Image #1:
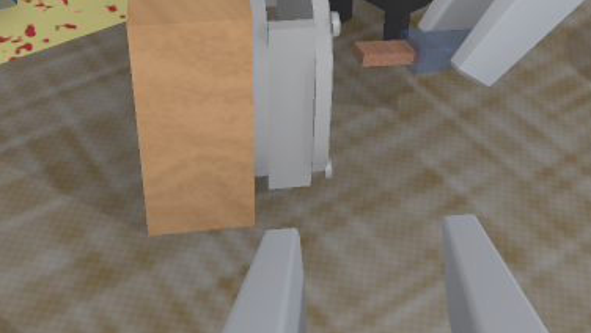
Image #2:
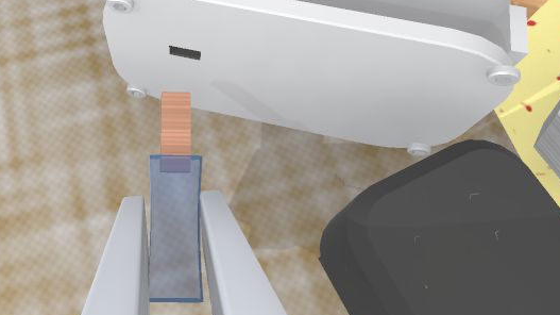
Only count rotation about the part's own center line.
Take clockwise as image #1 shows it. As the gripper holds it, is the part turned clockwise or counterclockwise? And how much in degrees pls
4 deg counterclockwise
